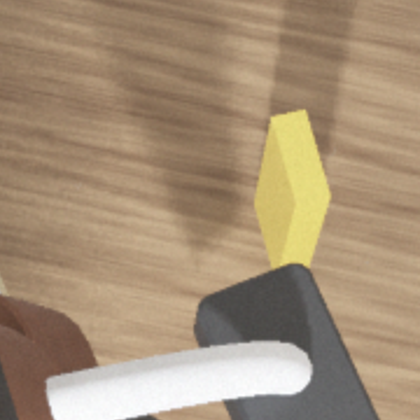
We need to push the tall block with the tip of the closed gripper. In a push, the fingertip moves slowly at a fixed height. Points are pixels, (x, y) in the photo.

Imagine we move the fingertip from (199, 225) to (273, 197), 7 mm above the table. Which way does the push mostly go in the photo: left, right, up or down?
right

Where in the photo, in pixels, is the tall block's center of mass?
(289, 199)

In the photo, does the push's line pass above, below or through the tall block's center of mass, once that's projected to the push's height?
Above it

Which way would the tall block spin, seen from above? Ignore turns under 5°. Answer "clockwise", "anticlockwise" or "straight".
clockwise
